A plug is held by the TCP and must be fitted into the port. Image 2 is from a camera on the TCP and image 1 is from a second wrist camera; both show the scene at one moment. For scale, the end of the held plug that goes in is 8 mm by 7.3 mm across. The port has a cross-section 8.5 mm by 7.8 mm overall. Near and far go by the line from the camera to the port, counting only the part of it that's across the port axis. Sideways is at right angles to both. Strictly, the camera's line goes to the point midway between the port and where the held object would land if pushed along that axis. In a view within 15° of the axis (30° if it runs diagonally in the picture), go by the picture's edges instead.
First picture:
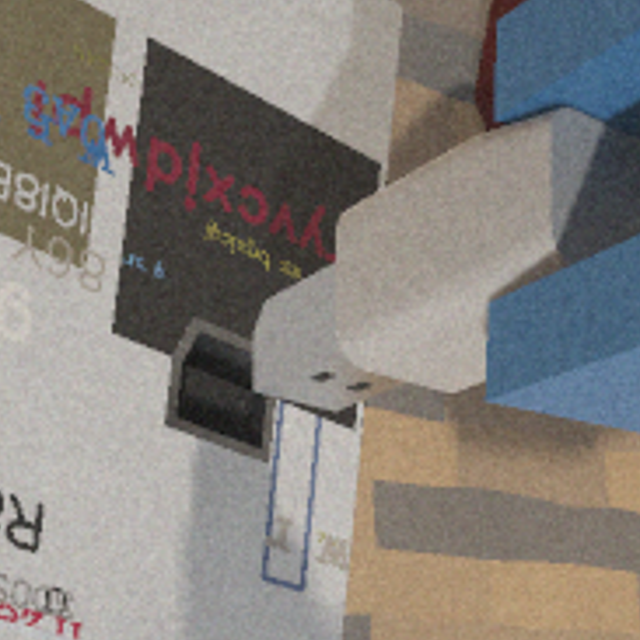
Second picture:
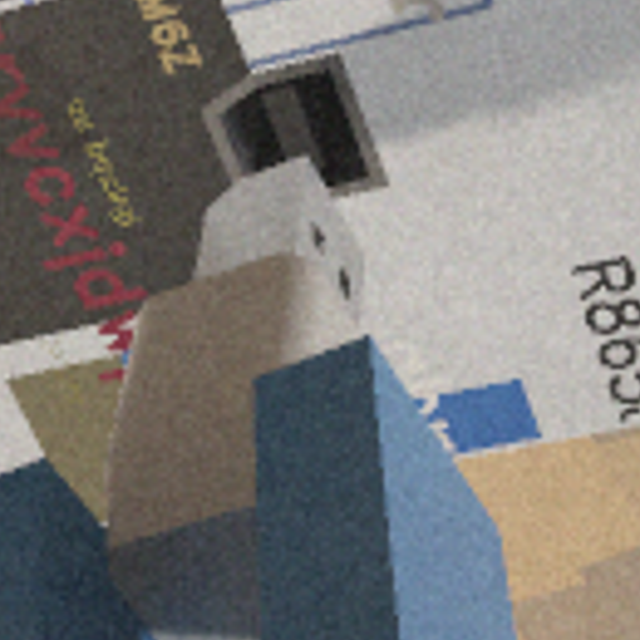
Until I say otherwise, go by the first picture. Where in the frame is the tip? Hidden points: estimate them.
x=293, y=356
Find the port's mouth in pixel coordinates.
x=224, y=388
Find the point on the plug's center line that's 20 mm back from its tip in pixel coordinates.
x=481, y=266
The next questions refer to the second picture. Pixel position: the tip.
x=281, y=222
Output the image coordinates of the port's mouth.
x=291, y=137
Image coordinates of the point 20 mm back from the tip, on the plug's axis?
x=252, y=448
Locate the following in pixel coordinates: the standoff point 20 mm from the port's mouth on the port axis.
x=265, y=337
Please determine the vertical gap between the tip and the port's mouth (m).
0.009 m
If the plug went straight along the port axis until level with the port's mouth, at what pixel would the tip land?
x=293, y=138
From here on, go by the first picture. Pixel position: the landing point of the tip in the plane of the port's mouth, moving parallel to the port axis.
x=223, y=389
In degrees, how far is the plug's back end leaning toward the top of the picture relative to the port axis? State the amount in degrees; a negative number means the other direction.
0
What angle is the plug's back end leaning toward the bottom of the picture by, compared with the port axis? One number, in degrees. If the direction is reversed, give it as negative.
0
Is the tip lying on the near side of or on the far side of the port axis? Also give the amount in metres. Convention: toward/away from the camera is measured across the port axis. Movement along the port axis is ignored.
0.000 m
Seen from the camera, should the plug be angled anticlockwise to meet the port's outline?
No
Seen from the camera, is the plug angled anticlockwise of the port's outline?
Yes
